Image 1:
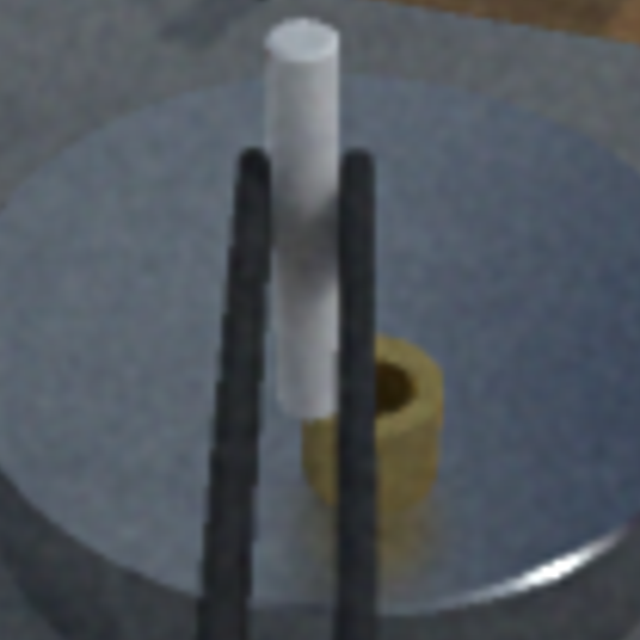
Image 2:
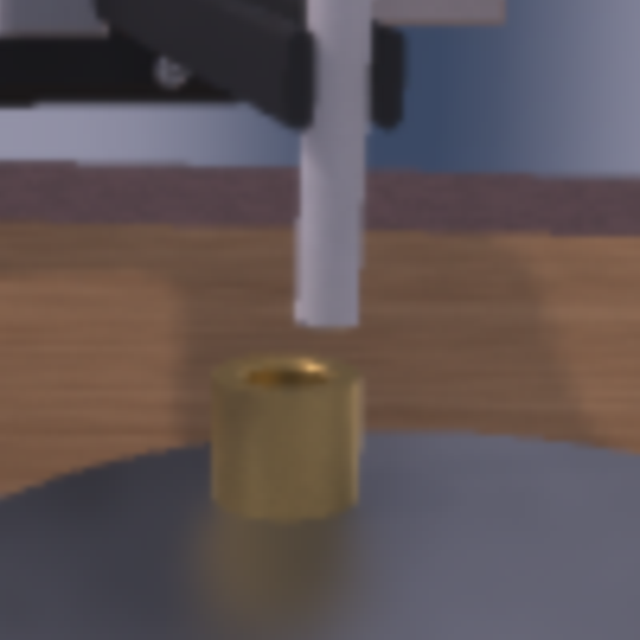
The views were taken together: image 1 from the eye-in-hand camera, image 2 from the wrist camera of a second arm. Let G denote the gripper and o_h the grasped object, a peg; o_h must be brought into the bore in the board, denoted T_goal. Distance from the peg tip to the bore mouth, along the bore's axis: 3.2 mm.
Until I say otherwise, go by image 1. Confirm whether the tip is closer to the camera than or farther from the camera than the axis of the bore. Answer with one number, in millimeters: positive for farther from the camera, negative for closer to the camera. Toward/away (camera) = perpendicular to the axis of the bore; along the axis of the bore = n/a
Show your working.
Image 1: tip at [309, 401], bore at [373, 383]
Image 2: tip at [326, 323], bore at [286, 374]
Let g be the gap along the axis, d the offset away from image 1's camera, and s the offset to the right in image 1
s ≈ -6.4 mm
In image 1 it looks -2.1 mm out along the axis: 0.69 g + 0.72 d + 0.02 s = -2.1
In image 2 it looks 5.2 mm out along the axis: 0.96 g - 0.26 d - 0.1 s = 5.2
Solving: g = 3.2 mm, d = -5.8 mm
Final answer: -5.8
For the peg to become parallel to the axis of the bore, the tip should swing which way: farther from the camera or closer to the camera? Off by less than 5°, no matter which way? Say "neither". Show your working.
Tip at [309, 401]
30 mm back along its center line: [304, 166]
If it were straight, that would be at [311, 172]
The difference has a component of 5.7 px farther from the camera
At about 7.03 px/mm, that's 5.7 / 7.03 = 0.8 mm
Its upper end leans asin(0.8 / 30) = 2° that way, so its tip points closer to the camera
Final answer: neither
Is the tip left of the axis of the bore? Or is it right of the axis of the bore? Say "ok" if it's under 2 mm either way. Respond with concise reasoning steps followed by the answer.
Tip at [309, 401], bore at [373, 383]
Gap along the axis ≈ 3.2 mm
Pushed straight in, it lands at [309, 422]
Its miss has a component of 62.8 px left
Scale that way ≈ 9.81 px/mm
Offset = 62.8 / 9.81 = 6.4 mm
Final answer: Left
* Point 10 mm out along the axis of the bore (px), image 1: [376, 315]
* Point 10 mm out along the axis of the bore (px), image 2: [287, 275]
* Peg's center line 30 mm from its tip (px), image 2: [338, 26]
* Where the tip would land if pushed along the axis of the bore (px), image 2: [326, 353]
